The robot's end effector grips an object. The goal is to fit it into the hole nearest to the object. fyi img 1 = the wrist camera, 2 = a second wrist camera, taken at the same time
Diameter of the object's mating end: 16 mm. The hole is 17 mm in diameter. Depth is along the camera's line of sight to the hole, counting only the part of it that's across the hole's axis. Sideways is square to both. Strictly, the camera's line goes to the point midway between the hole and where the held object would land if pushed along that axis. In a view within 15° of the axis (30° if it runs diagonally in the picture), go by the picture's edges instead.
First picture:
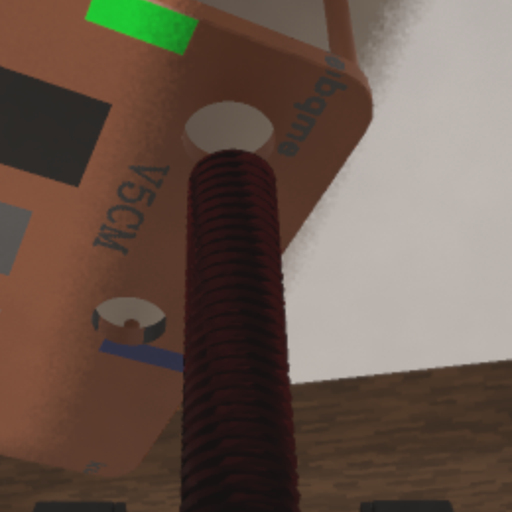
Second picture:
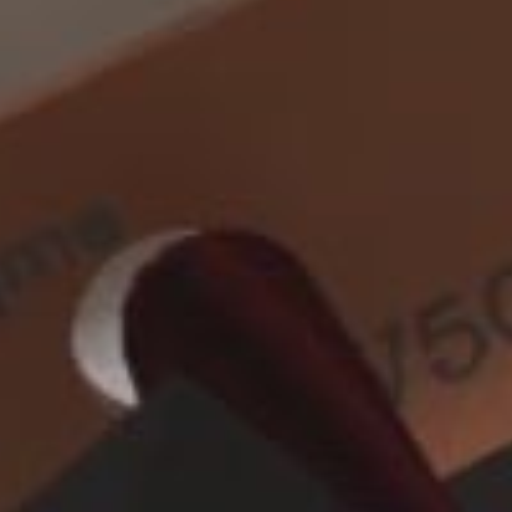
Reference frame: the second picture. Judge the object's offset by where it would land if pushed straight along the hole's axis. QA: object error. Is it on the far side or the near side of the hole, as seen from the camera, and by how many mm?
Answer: Near side, 2 mm

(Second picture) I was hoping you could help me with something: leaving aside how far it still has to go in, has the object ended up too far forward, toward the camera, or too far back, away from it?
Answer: forward

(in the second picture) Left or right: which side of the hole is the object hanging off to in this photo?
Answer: right

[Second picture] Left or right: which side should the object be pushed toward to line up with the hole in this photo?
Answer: left
